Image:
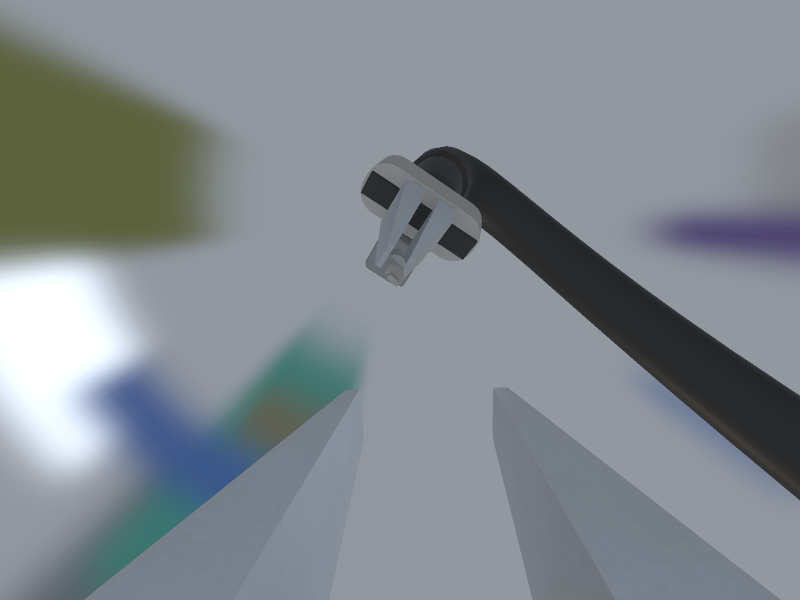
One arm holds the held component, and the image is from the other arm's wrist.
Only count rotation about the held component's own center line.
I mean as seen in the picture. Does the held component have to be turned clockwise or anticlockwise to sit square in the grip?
anticlockwise
